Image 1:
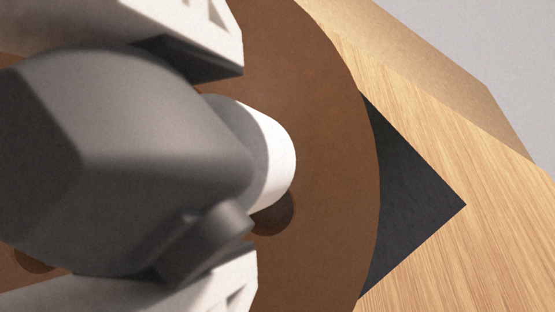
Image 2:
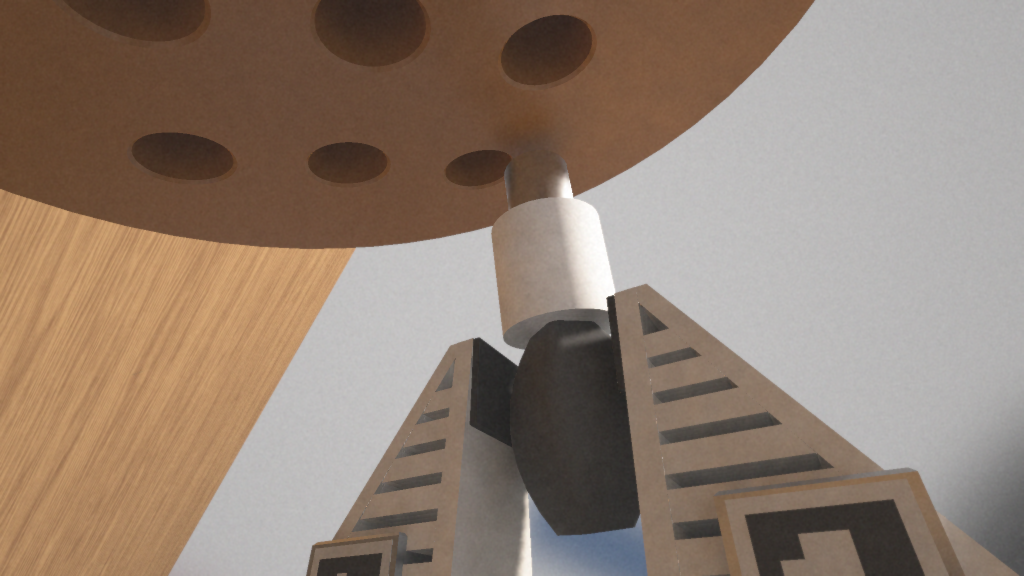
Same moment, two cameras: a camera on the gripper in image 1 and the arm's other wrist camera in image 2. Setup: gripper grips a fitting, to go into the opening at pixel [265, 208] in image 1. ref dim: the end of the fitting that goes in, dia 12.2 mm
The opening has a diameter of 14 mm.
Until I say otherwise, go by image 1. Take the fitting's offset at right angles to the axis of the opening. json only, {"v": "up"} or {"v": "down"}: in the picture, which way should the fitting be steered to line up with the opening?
{"v": "down"}
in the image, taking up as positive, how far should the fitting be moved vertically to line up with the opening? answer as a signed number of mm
-11.4 mm
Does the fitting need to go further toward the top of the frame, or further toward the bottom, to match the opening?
Further toward the bottom
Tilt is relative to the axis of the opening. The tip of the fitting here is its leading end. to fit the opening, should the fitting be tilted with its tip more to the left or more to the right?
left
